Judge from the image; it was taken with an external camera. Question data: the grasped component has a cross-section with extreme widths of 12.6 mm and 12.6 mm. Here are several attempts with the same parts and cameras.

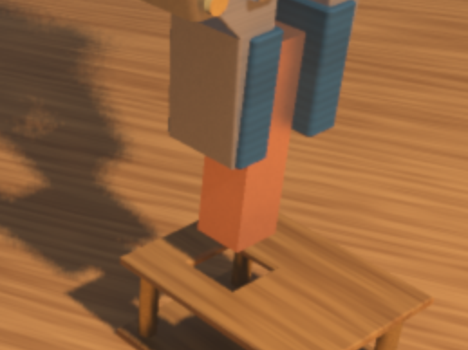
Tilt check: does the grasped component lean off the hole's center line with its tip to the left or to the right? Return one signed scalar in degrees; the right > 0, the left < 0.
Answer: 0

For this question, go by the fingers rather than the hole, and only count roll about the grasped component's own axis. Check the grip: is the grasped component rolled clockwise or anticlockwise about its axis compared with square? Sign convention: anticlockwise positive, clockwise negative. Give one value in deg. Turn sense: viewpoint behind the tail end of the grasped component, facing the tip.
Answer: 0

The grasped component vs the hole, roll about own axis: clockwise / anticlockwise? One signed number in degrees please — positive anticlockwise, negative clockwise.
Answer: 0

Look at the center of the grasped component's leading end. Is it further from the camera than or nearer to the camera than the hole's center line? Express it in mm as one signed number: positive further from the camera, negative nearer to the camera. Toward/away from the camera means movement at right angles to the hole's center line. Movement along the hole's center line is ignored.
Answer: 0
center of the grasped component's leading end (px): (236, 231)
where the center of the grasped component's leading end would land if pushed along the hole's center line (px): (232, 264)

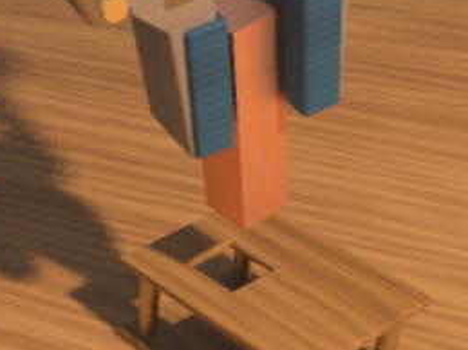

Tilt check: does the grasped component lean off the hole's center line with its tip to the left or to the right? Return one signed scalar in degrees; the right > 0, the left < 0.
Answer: 8

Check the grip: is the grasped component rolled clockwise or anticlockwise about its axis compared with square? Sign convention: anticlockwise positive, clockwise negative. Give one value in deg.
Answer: 13

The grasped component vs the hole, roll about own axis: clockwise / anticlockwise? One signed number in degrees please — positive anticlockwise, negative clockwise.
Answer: -4

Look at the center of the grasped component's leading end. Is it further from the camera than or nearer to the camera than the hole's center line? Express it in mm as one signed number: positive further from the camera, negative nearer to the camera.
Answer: -6
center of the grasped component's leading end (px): (246, 204)
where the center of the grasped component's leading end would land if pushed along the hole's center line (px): (237, 278)
